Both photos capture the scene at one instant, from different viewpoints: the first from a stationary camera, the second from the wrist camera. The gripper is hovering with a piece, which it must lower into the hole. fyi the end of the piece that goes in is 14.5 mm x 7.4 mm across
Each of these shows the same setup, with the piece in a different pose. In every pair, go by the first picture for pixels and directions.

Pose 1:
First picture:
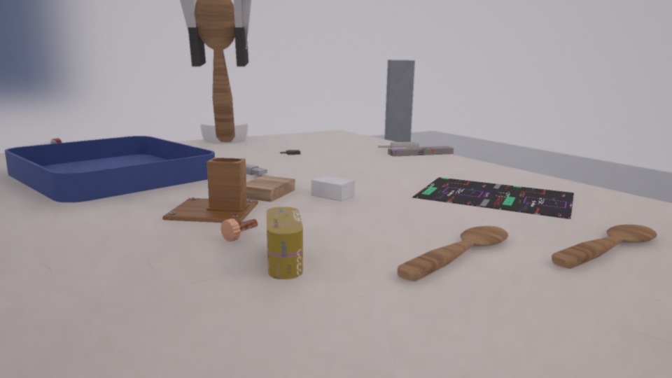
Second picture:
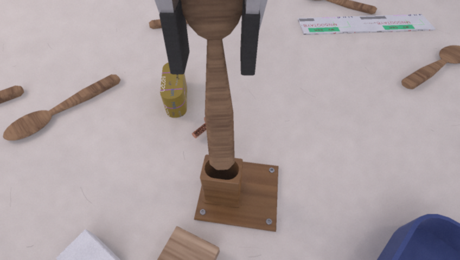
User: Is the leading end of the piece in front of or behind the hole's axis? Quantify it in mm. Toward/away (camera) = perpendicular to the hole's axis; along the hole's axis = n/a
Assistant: 6.6 mm behind
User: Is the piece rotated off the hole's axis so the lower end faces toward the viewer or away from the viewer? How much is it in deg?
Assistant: 21° away
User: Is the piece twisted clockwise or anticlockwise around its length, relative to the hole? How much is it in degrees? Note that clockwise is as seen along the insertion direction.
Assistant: 11° anticlockwise
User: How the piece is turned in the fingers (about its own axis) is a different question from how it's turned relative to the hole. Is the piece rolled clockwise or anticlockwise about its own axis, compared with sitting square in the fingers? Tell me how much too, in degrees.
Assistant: 3° anticlockwise
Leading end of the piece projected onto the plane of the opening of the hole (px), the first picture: (226, 158)
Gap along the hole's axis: 13.7 mm

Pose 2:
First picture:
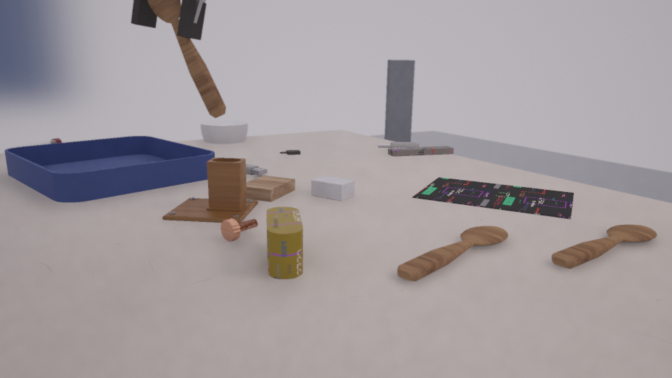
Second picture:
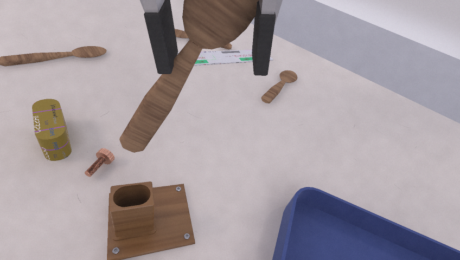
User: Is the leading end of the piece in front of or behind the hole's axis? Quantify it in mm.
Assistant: 9.1 mm in front
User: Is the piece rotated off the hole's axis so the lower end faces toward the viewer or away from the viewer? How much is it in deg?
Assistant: 9° toward
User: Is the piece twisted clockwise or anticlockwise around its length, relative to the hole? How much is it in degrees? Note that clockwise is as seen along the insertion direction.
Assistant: 17° clockwise
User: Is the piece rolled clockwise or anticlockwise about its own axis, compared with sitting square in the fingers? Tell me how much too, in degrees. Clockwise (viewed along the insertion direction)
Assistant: 4° anticlockwise
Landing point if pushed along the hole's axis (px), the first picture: (222, 162)
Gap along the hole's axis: 34.3 mm

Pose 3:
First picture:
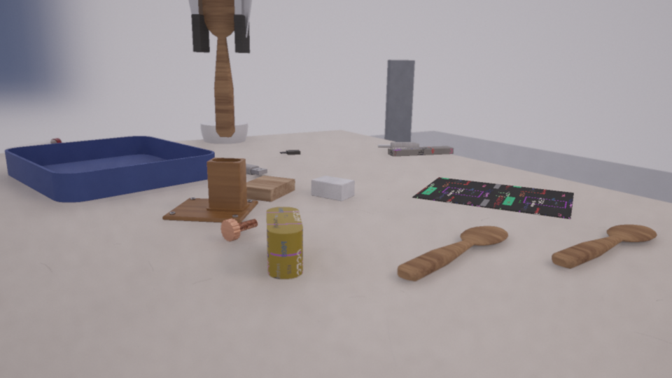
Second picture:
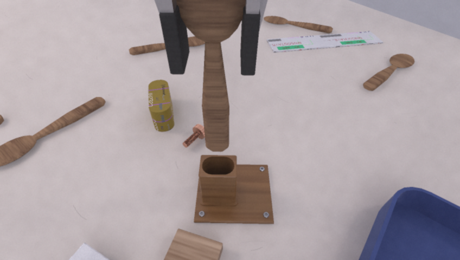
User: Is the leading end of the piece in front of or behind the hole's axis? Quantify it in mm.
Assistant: 0.0 mm
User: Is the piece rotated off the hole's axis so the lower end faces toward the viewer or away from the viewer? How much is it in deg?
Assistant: 0°
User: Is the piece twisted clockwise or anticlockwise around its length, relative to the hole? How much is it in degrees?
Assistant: 0°
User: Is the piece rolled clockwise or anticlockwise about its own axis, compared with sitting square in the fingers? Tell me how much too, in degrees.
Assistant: 0°
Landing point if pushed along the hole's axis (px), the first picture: (226, 160)
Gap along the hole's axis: 17.7 mm

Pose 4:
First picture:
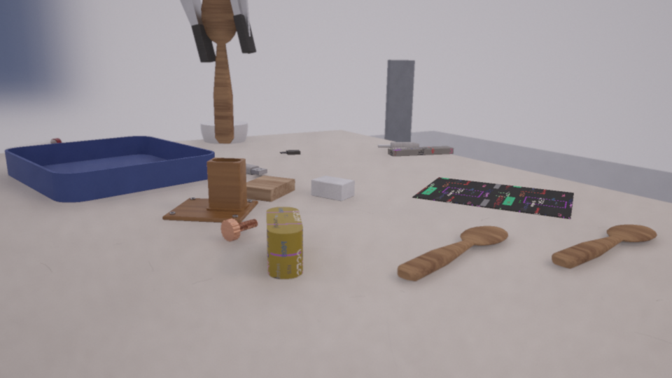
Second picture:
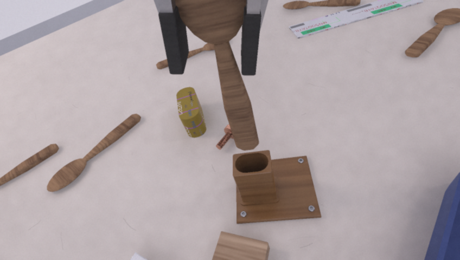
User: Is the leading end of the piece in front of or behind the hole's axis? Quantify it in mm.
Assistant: 2.1 mm in front
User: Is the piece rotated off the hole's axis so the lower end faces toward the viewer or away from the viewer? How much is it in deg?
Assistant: 0°
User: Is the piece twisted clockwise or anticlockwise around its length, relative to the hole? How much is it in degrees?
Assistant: 0°
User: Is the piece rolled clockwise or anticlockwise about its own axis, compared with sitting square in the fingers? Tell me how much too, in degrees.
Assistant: 0°
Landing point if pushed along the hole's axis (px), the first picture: (225, 160)
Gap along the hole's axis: 13.2 mm

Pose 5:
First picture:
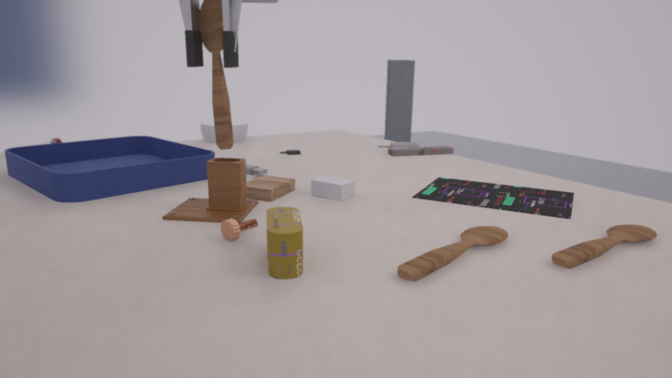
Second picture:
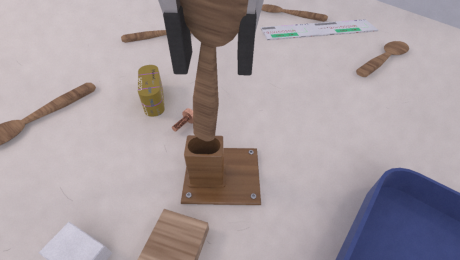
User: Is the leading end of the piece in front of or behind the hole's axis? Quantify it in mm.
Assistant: 0.1 mm behind
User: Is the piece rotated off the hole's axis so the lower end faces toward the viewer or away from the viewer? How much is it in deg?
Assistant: 9° toward
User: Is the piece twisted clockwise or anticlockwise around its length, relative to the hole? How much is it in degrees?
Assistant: 20° clockwise
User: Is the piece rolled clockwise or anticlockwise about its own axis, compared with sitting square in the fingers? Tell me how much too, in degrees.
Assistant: 21° clockwise
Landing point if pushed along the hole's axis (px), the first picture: (226, 159)
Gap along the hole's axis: 8.2 mm

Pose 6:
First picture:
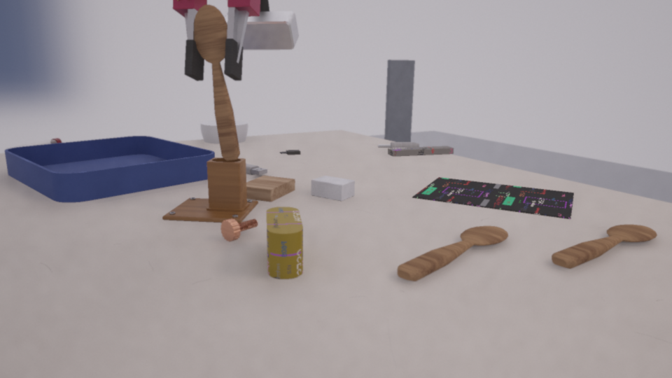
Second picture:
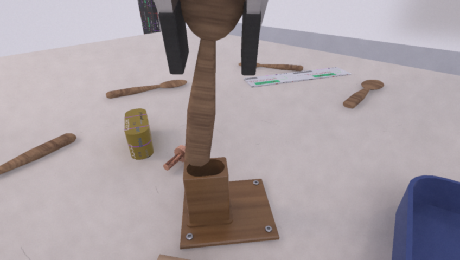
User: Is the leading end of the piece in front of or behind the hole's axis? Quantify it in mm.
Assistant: 4.7 mm in front
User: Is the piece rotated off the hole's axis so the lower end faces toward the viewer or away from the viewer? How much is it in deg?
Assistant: 7° toward
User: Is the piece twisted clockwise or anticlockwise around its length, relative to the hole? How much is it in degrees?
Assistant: 6° clockwise
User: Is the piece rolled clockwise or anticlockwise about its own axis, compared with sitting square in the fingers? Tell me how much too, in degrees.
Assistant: 0°
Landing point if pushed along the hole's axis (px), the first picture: (231, 161)
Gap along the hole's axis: 0.9 mm
